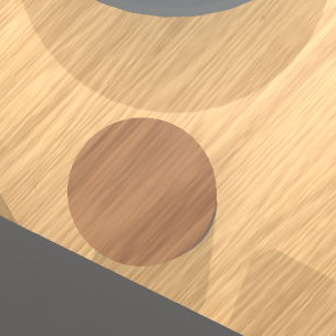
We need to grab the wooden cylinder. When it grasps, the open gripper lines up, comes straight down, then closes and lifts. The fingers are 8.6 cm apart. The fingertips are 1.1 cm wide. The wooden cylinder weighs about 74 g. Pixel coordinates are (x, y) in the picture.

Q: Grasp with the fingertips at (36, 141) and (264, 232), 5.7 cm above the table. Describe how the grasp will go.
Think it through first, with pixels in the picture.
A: Way in: clear.
The fingers overlap it by 0.4 cm from their tips.
Width at the pads: 5.0 cm
Once gripped, the pads press on it head-on.
Weight: about 74 g
Center of mass: (152, 197), 0.3 cm horizontally from the middle of where it's gripped
The pads can hold that.
Answer: It's held firmly, and lifts cleanly.
